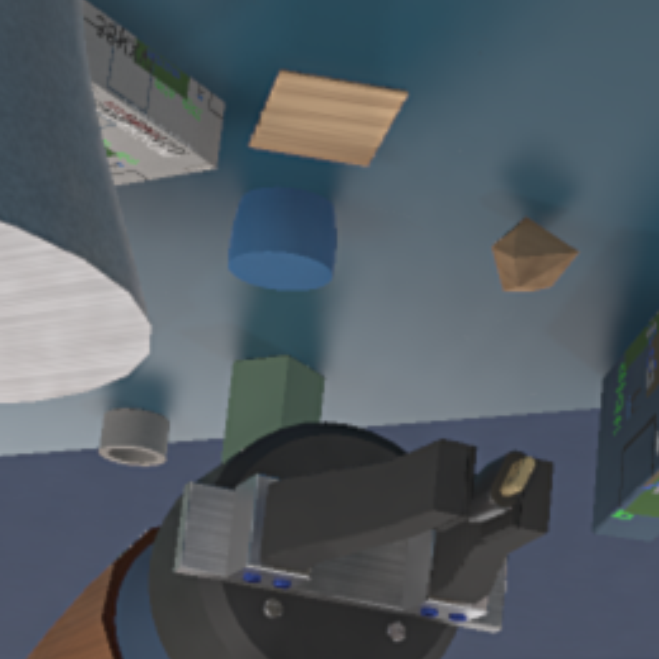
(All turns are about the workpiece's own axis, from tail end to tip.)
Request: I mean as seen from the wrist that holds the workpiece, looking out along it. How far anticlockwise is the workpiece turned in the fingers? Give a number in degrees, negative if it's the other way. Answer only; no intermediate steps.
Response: 21
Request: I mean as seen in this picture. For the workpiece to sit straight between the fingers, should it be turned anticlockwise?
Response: yes
